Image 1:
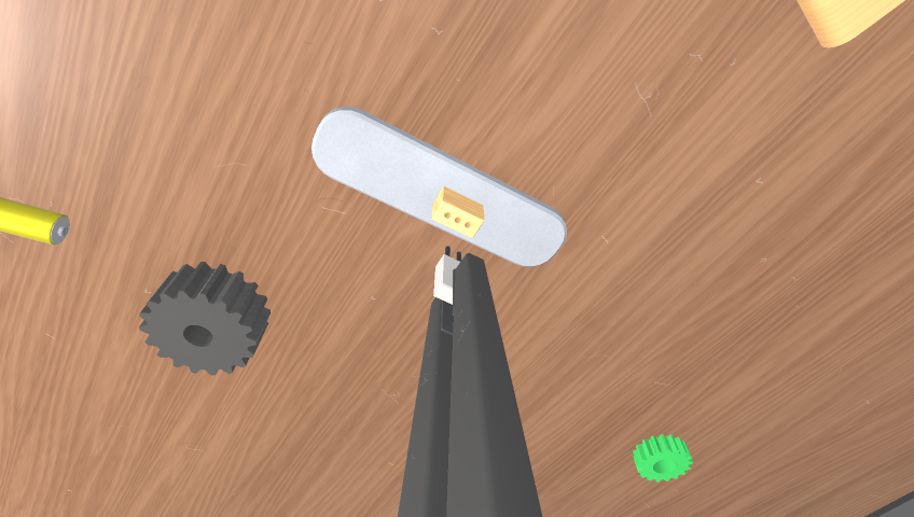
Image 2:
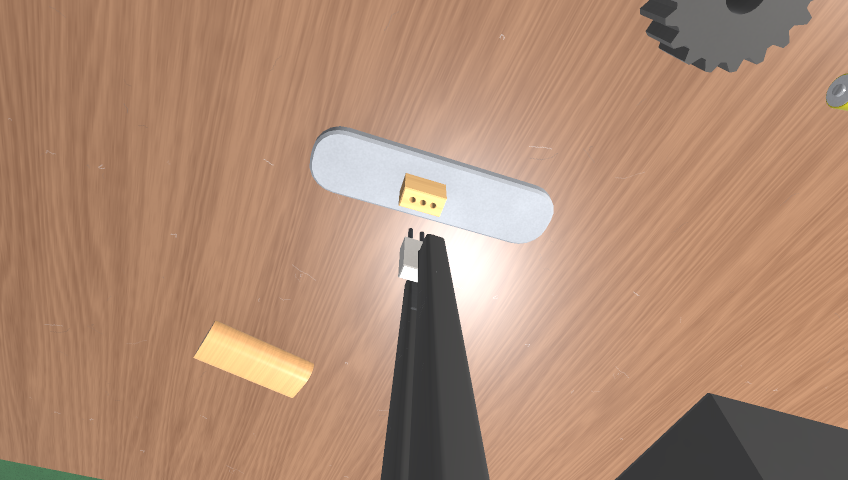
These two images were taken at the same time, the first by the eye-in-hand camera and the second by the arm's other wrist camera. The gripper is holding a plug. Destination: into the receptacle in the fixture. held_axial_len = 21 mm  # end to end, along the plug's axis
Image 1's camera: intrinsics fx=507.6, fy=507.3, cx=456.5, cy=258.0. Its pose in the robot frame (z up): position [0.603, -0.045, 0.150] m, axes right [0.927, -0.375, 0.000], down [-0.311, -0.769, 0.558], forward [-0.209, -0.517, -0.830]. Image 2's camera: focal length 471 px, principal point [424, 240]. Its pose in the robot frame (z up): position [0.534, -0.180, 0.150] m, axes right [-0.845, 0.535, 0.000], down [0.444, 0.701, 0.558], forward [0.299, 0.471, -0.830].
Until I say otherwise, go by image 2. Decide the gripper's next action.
It's lined up and straight, so guide it straight in.
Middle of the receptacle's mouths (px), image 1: [458, 220]
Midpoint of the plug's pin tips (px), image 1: [458, 253]
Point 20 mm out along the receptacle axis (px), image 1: [458, 257]
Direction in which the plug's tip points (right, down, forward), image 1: [0.00, -0.55, 0.84]
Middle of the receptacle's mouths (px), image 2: [422, 202]
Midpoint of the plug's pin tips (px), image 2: [421, 233]
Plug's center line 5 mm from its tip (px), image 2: [421, 242]
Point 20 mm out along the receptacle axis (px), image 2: [422, 236]
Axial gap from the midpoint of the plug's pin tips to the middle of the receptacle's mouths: 18.1 mm
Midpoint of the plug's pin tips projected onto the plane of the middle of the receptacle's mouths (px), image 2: [422, 202]
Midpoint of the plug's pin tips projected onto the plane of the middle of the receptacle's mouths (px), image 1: [458, 220]
